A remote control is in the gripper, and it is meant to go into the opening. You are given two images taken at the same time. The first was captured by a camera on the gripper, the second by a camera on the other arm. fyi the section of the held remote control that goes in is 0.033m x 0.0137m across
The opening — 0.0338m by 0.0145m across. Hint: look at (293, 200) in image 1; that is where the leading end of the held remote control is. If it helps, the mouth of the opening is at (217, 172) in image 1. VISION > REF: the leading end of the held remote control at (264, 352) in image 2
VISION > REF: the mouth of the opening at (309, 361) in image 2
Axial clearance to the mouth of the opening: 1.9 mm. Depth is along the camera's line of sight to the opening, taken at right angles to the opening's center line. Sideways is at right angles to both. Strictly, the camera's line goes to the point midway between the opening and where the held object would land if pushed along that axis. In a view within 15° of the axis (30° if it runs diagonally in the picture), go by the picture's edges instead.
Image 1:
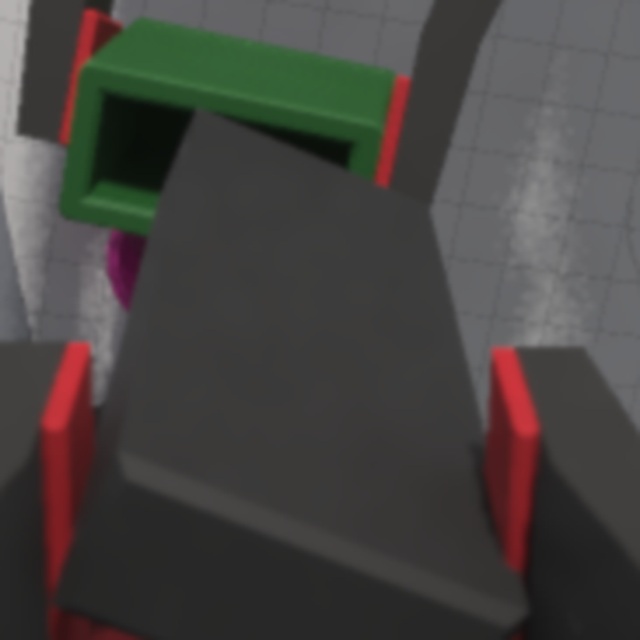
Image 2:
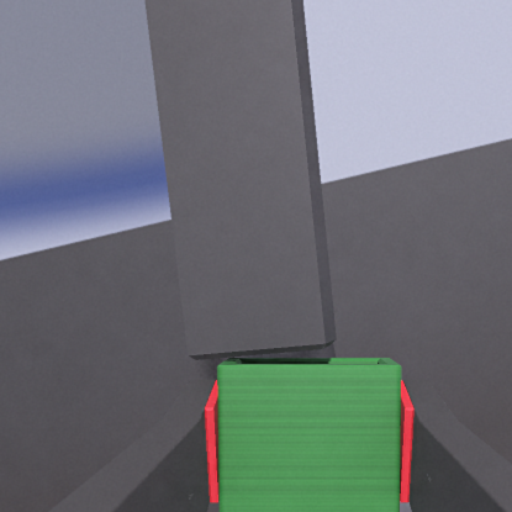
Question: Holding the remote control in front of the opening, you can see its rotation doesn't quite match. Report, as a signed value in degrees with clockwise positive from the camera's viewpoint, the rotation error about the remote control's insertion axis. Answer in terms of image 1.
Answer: +12.7 degrees
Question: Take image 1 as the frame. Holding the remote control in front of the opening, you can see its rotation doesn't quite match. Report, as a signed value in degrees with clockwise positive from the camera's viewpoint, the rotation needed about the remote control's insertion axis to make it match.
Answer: -12.7 degrees
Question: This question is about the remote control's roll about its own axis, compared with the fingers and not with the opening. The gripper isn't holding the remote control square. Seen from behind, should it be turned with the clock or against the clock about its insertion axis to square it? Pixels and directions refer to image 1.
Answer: It should be turned against the clock.
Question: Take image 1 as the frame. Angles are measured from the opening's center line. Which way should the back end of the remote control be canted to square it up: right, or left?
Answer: It should be canted left.
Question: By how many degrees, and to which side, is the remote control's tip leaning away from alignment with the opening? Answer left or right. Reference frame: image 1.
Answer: 5.6 degrees, left
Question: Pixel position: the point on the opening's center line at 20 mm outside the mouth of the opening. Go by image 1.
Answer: (194, 210)
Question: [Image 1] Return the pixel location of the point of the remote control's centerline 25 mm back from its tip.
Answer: (293, 256)
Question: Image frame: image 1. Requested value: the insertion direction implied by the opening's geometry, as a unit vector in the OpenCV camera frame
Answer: [0.09, -0.34, 0.94]
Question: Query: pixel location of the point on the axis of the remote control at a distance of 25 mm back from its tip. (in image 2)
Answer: (252, 247)
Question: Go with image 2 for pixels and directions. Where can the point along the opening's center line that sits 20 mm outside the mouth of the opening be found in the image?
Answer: (309, 276)
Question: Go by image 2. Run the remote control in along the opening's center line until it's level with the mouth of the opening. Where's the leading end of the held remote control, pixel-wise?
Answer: (264, 360)
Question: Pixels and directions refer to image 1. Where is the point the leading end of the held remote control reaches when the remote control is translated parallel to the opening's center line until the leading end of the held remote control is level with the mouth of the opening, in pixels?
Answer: (295, 197)
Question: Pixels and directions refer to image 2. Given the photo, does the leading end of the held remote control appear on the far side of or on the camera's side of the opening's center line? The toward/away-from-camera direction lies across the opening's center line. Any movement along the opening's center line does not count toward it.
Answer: Far side
